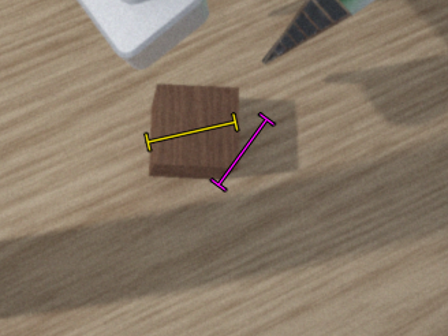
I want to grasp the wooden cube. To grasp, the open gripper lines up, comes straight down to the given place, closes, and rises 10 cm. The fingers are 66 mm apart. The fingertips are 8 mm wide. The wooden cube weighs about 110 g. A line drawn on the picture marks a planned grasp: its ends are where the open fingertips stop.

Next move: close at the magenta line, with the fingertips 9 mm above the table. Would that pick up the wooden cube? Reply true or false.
false
